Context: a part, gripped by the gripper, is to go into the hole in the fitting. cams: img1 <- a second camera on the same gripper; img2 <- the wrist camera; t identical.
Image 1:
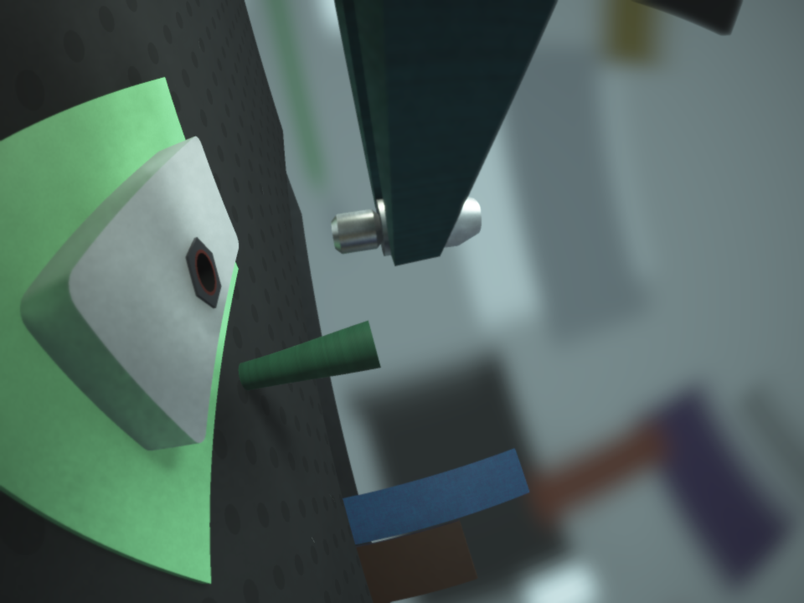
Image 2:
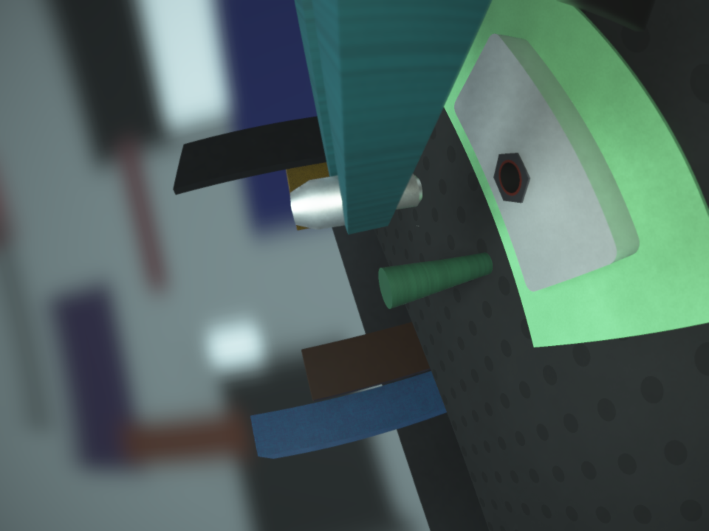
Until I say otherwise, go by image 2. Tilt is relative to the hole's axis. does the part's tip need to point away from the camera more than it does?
yes
